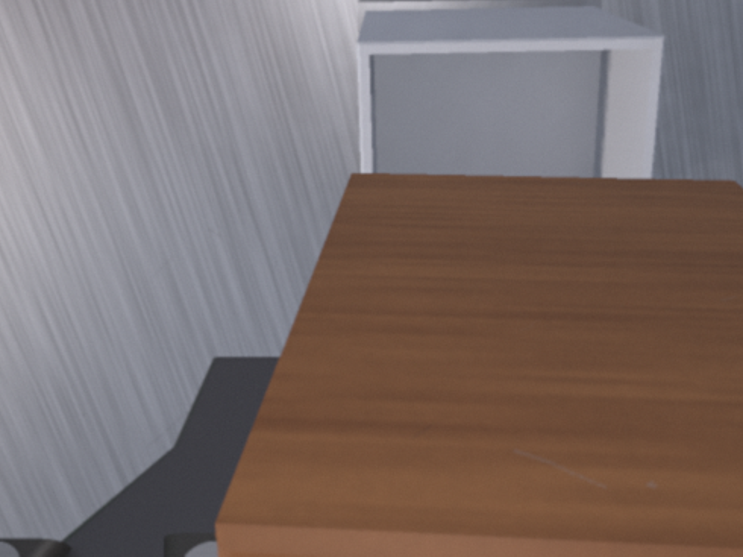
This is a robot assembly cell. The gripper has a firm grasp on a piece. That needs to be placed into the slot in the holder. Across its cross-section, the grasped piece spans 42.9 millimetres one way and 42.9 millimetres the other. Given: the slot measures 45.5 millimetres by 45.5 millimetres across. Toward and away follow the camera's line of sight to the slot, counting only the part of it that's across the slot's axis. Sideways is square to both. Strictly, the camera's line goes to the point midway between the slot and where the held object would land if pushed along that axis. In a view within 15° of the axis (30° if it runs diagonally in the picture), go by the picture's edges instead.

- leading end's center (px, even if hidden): [529, 341]
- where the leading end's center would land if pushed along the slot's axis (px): [489, 220]
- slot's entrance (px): [507, 186]
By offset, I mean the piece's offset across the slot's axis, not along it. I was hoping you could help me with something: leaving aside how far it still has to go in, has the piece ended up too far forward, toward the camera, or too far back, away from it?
back
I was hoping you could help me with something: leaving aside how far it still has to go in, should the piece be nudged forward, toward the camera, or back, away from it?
forward
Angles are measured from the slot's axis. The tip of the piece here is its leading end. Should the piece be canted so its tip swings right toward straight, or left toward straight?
Left
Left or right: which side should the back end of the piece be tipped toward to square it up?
Right
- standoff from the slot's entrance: 42.4 mm
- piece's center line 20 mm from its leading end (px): [548, 441]
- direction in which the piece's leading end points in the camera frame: [0.07, -0.32, 0.95]
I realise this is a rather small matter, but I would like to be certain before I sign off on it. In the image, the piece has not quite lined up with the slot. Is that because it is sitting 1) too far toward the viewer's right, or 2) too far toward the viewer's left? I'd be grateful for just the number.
2
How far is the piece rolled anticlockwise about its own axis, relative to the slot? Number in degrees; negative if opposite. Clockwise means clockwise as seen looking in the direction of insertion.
-1
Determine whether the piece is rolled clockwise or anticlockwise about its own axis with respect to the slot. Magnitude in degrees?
1° clockwise
